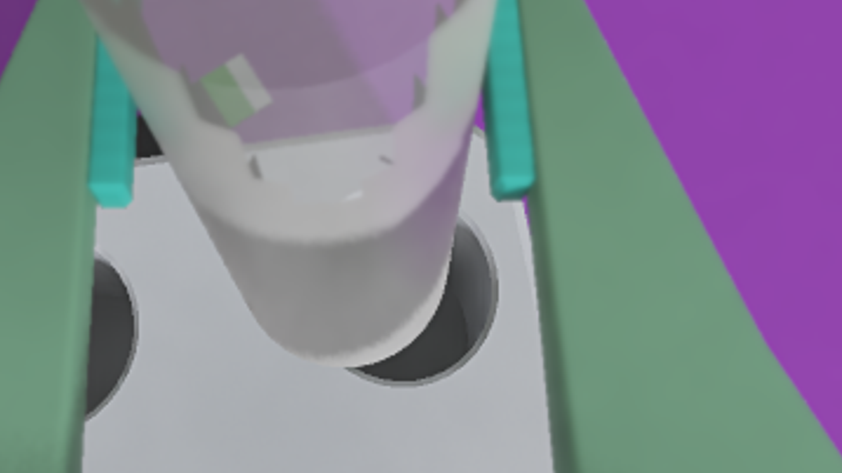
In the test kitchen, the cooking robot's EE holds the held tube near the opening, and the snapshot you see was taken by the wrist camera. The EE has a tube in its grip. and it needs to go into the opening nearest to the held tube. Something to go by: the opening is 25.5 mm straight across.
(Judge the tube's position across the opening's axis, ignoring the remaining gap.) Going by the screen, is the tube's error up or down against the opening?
The error is down on the screen.

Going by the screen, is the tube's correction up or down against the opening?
The correction is up on the screen.

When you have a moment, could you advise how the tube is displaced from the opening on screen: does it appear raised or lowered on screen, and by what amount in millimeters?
Lowered, 2.6 mm

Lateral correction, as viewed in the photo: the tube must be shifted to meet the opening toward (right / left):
Right

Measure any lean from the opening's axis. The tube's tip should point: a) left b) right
a
